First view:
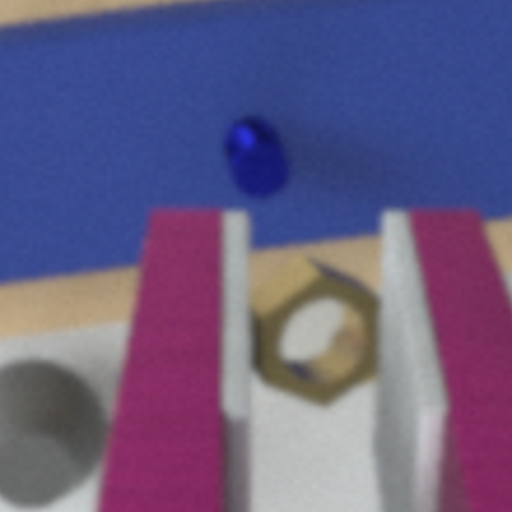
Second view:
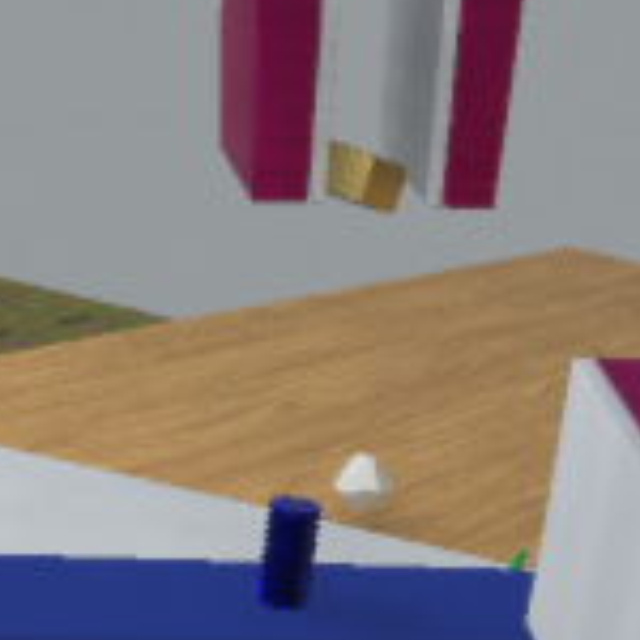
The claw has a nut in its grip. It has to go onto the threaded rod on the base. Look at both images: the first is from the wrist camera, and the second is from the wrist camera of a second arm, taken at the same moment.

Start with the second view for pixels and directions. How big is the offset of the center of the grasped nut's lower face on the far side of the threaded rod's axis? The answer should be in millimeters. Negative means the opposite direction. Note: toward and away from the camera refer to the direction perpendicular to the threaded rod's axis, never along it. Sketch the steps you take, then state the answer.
The second view: leading end at (343, 197), threaded rod at (295, 503)
The first view: leading end at (302, 320), threaded rod at (261, 172)
Let g be the gap along the axis, d the offset away from the second view's camera, and s the offset to the right in the second view
s ≈ 0.7 mm
In the second view it looks 31.7 mm out along the axis: 0.96 g + 0.29 d = 31.7
In the first view it looks 12.0 mm out along the axis: 0.29 g - 0.81 d + 0.5 s = 12.0
Solving: g = 33.7 mm, d = -2.3 mm
Final answer: -2.3
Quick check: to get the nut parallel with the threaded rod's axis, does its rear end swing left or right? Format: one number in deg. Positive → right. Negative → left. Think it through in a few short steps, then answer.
Leading end at (343, 197)
10 mm back along its center line: (374, 105)
If it were straight, that would be at (354, 100)
The difference has a component of 20.0 px right
At about 9.84 px/mm, that's 20.0 / 9.84 = 2.0 mm
Its rear end leans asin(2.0 / 10) = 12° that way, so its leading end points left
Final answer: -12
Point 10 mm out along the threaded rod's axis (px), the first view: (271, 201)
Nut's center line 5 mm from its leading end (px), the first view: (323, 341)
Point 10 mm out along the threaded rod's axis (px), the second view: (308, 414)
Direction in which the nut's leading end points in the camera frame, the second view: [-0.29, 0.91, 0.29]
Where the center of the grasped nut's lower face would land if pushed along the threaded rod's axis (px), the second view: (301, 510)
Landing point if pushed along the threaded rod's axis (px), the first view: (262, 196)
